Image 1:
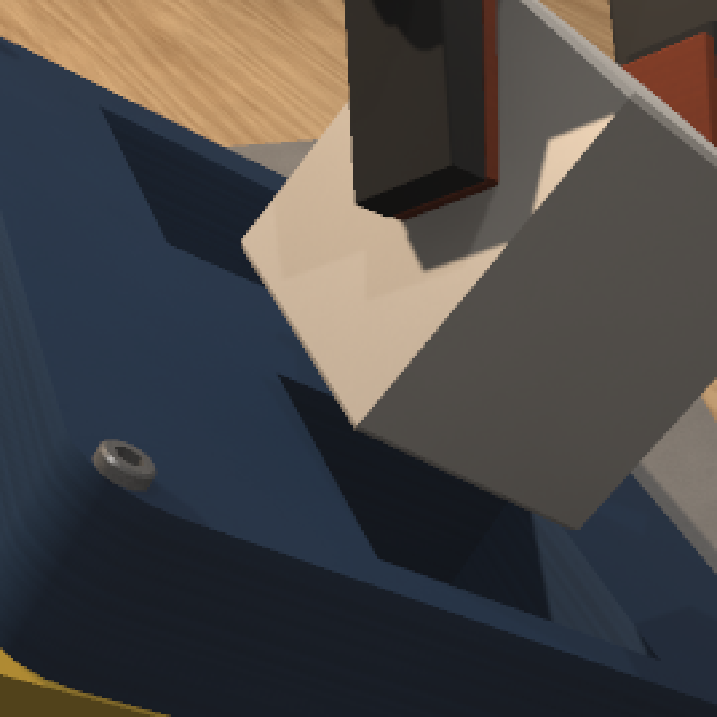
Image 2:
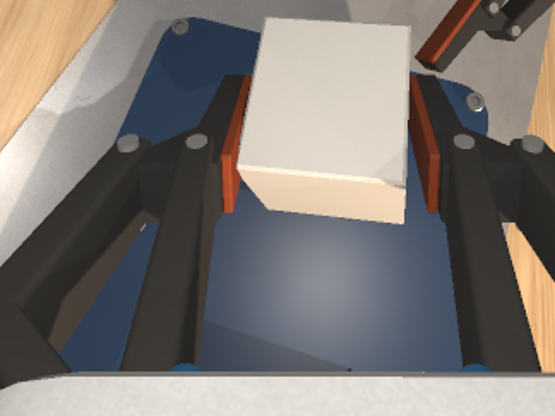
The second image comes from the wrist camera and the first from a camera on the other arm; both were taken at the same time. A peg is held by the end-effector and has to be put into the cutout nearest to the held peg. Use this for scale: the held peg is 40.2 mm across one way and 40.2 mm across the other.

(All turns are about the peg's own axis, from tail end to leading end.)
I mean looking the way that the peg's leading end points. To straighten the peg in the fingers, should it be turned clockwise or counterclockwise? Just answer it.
Counterclockwise
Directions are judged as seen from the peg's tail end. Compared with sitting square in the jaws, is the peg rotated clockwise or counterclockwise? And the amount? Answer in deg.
Clockwise, 6.5°
